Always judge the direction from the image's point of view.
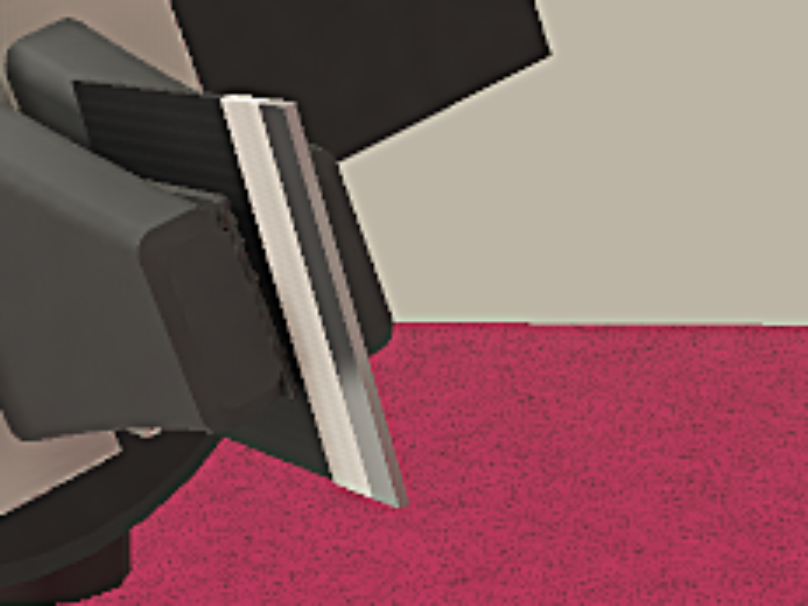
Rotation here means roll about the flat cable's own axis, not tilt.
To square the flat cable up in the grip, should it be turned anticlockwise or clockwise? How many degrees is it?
anticlockwise, 4°
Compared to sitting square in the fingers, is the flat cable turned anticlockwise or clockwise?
clockwise
